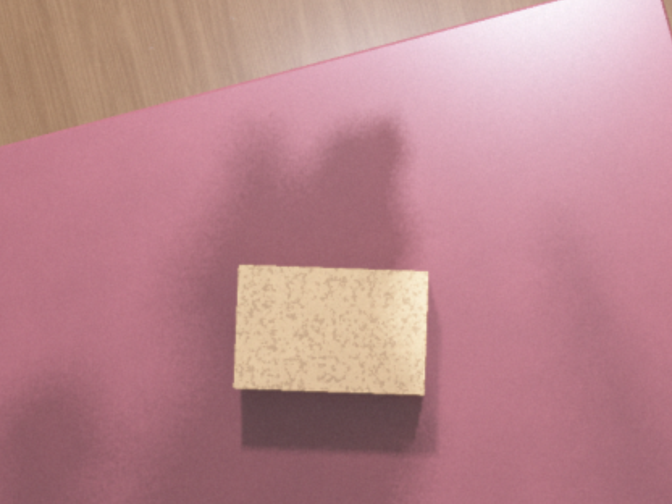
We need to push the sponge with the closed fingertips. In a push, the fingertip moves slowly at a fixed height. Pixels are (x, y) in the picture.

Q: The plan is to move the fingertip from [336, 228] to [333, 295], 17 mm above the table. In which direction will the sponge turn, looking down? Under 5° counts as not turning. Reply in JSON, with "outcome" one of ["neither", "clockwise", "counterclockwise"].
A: {"outcome": "neither"}
